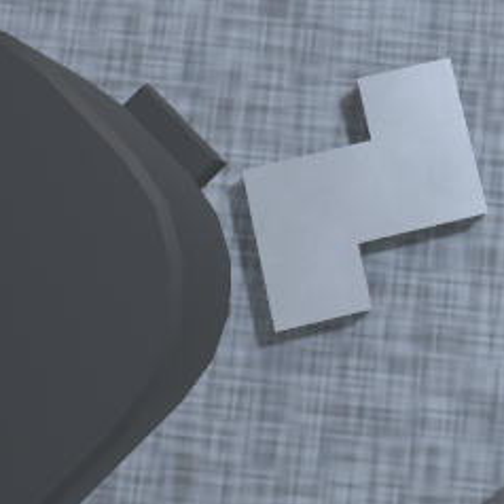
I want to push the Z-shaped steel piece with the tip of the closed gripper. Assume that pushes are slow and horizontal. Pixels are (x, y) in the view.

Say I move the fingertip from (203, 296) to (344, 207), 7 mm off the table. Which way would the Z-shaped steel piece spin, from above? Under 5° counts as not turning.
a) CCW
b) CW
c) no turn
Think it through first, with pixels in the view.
In the view, it goes mostly right.
The center of mass is at (365, 192).
The push's line passes through the center of mass.
Pushing right, through the center of mass, slides it with almost no turn.
Answer: c
